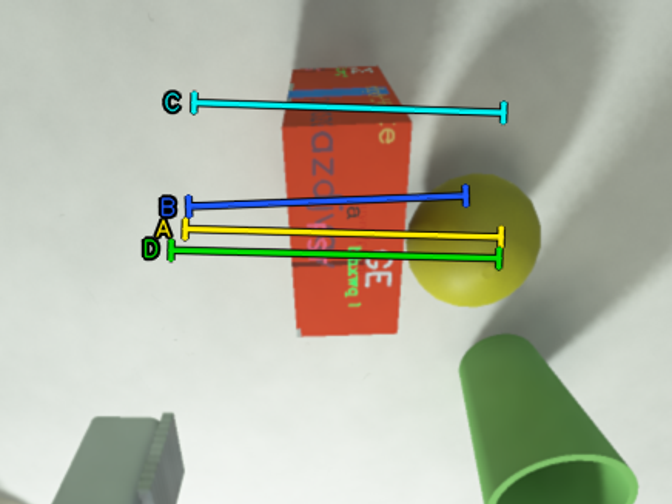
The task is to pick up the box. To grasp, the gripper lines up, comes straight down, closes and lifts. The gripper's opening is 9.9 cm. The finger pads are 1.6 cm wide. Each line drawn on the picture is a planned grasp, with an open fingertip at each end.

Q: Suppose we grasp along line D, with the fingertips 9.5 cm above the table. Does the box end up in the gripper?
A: No.
